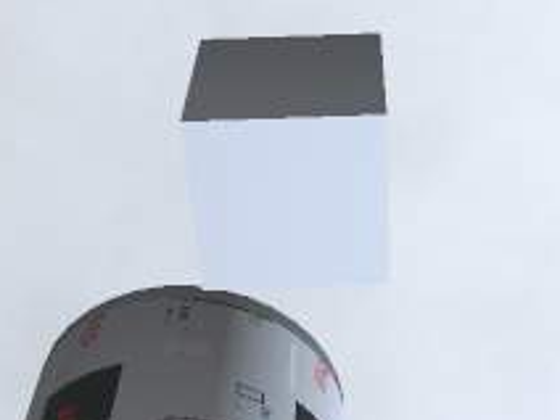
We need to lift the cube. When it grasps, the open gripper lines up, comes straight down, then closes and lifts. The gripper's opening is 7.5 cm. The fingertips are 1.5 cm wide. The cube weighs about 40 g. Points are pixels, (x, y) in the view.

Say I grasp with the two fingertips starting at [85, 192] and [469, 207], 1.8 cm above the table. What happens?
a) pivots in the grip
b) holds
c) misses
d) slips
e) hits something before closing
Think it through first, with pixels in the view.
Way in: clear.
The fingers overlap it by 1.7 cm from their tips.
Width at the pads: 3.5 cm
Once gripped, the pads press on it head-on.
Weight: about 40 g
Center of mass: [293, 159], 0.9 cm horizontally from the middle of where it's gripped
The pads can hold that.
Answer: b
